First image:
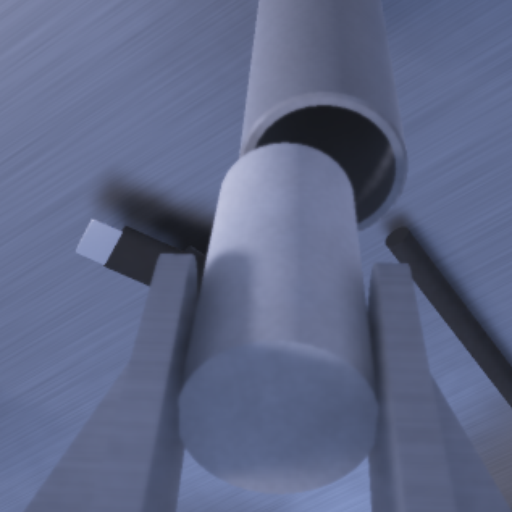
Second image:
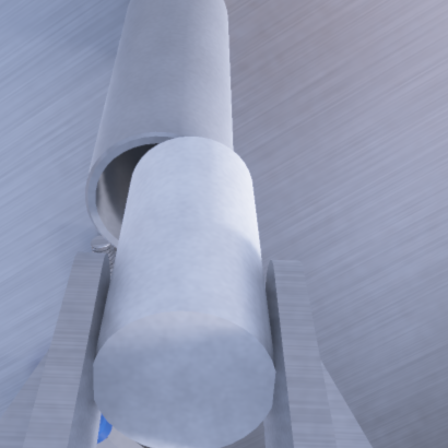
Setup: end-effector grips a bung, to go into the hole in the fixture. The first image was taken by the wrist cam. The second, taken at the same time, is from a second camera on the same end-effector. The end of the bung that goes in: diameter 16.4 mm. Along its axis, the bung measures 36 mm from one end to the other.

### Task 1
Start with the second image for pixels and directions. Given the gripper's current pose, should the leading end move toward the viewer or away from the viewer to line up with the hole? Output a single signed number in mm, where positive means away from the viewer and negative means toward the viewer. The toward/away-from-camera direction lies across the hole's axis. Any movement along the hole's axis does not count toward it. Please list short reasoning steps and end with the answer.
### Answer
The second image: leading end at (191, 191), hole at (159, 200)
The first image: leading end at (286, 202), hole at (323, 170)
Let g be the gap along the axis, d the offset away from the second image's camera, and s the offset to the right in the second image
s ≈ 4.0 mm
In the second image it looks -1.6 mm out along the axis: 0.52 g + 0.86 d - 0.03 s = -1.6
In the first image it looks 3.6 mm out along the axis: 0.49 g - 0.87 d - 0.09 s = 3.6
Solving: g = 2.4 mm, d = -3.2 mm
Final answer: +3.2
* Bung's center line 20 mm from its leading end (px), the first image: (282, 307)
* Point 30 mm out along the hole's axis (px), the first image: (326, 332)
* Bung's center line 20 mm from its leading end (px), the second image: (187, 284)
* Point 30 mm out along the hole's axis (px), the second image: (145, 350)
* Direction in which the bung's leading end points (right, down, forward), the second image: [0.03, -0.50, 0.87]
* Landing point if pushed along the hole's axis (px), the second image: (191, 181)
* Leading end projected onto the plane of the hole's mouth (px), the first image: (286, 191)

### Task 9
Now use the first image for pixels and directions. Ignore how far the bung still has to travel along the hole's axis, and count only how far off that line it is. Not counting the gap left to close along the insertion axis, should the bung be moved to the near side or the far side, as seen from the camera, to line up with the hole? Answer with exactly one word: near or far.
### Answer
near

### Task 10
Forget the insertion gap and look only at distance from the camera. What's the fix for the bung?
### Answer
Move it toward the camera.

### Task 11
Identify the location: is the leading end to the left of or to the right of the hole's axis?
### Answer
Left

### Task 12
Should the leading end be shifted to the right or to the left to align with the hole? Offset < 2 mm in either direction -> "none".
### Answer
Right
